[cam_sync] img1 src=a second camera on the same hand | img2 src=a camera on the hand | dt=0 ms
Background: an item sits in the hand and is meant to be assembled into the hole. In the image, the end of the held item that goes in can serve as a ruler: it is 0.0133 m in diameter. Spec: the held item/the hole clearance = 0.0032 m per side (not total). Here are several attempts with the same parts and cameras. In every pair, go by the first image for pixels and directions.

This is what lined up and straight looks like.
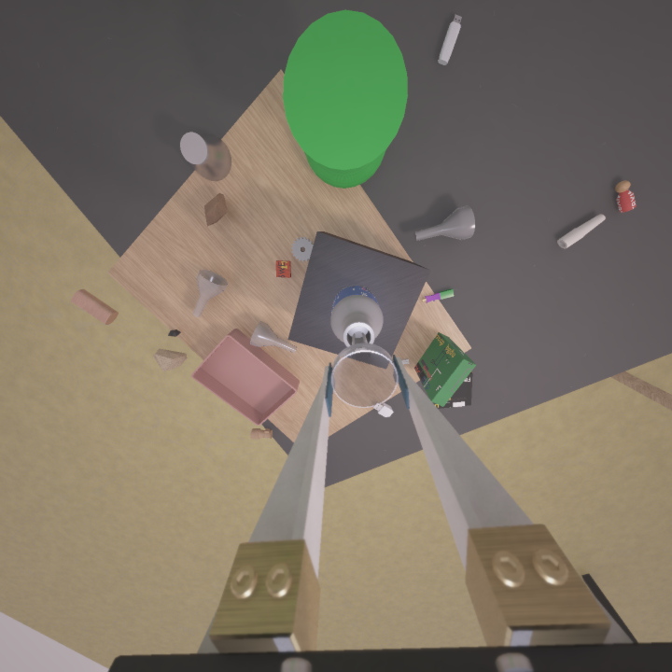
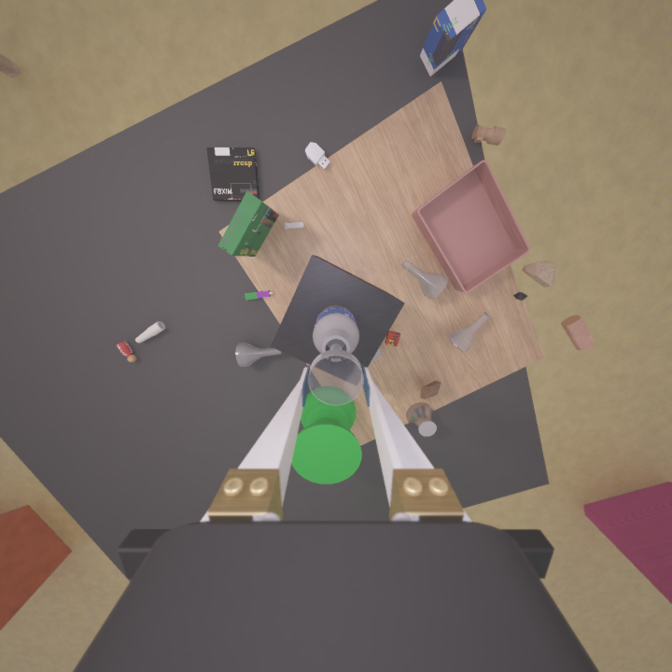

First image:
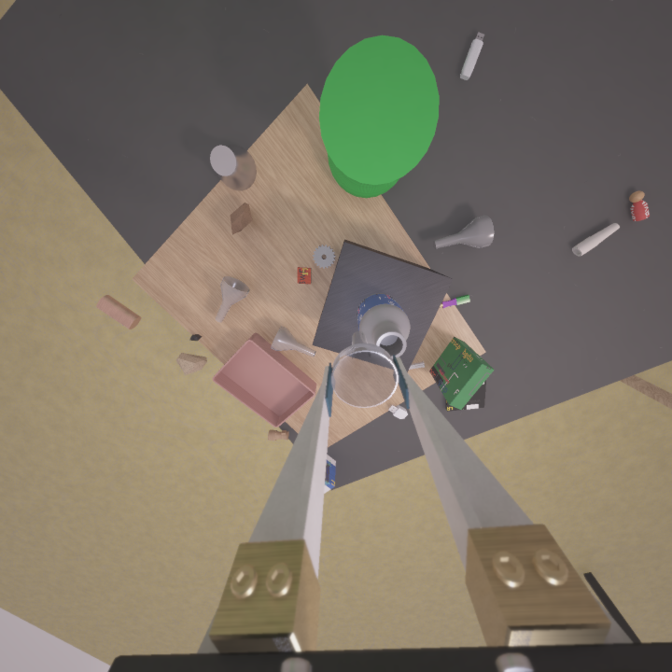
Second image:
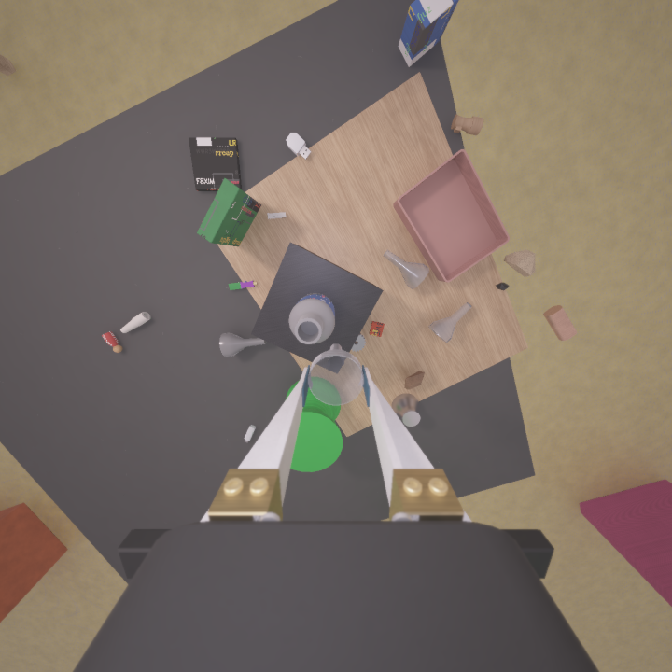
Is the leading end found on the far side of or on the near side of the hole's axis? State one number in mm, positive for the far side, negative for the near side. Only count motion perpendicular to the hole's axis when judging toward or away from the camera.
-18.4
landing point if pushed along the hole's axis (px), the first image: (358, 333)
